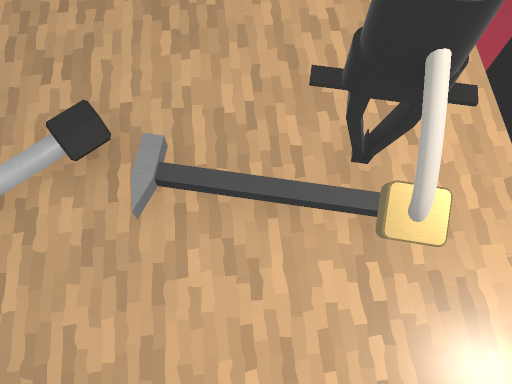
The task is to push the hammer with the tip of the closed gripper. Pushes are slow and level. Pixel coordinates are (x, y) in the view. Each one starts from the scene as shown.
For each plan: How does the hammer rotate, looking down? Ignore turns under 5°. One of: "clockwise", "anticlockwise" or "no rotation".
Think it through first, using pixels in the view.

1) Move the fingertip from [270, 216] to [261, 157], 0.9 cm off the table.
Center of mass: [168, 172]
Looking along the push, its line passes 9.4 cm right of the center of mass.
Pushing on the right turns it counterclockwise.
Answer: anticlockwise

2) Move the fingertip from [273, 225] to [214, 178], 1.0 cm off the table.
Center of mass: [168, 172]
Looking along the push, its line passes 2.4 cm right of the center of mass.
Pushing on the right turns it counterclockwise.
Answer: anticlockwise

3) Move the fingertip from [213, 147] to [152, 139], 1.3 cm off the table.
Center of mass: [168, 172]
Looking along the push, its line passes 3.3 cm right of the center of mass.
Pushing on the right turns it counterclockwise.
Answer: anticlockwise
